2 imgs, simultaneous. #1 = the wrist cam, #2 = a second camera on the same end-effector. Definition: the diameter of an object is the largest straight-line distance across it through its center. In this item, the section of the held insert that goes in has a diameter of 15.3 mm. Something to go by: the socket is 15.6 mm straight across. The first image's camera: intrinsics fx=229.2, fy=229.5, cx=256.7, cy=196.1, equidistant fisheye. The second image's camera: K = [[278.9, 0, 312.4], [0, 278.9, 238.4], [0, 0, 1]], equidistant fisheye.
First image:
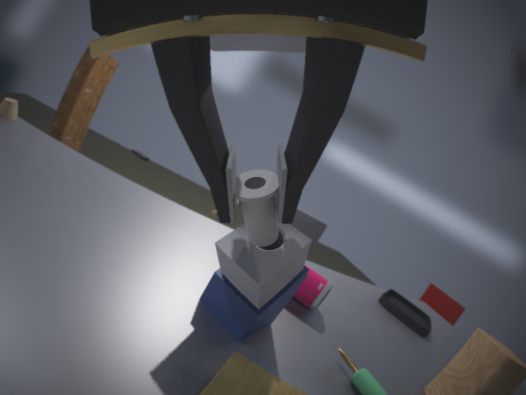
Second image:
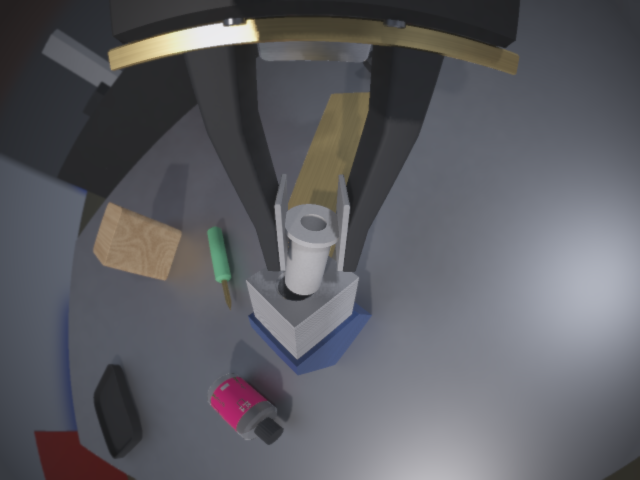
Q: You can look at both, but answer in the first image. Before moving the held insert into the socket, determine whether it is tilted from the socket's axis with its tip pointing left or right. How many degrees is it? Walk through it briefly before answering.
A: Tip at (263, 234)
30 mm back along its center line: (255, 186)
If it were straight, that would be at (265, 187)
The difference has a component of 9.6 px left
At about 2.4 px/mm, that's 9.6 / 2.4 = 4.0 mm
Its tail end leans asin(4.0 / 30) = 8° that way, so its tip points right
Answer: right, 8°

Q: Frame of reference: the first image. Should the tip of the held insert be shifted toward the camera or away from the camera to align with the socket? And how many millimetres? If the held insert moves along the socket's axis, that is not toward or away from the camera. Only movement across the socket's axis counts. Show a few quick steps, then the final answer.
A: The first image: tip at (263, 234), socket at (268, 236)
The second image: tip at (303, 280), socket at (296, 284)
Let g be the gap along the axis, d the offset away from the first image's camera, and s the offset to the right in the first image
s ≈ -2.9 mm
In the first image it looks 0.8 mm out along the axis: 0.64 g + 0.77 d + 0.02 s = 0.8
In the second image it looks 1.7 mm out along the axis: 0.65 g - 0.75 d + 0.12 s = 1.7
Solving: g = 2.3 mm, d = -0.8 mm
Answer: away, 0.8 mm

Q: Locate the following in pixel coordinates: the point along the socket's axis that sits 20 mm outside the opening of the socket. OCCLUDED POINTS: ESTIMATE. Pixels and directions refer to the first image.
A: (270, 208)

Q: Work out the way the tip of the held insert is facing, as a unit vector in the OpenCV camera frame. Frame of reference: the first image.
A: [0.12, 0.79, 0.60]

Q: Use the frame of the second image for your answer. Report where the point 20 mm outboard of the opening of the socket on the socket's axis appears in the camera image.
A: (294, 249)

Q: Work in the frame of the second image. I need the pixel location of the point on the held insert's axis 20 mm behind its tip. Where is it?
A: (309, 246)

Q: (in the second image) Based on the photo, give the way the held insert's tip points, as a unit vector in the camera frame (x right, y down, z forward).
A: [-0.14, 0.72, 0.68]

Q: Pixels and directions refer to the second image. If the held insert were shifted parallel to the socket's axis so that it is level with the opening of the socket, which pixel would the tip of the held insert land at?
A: (303, 283)

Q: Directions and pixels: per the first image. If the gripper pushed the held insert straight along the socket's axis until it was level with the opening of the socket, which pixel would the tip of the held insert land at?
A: (263, 237)
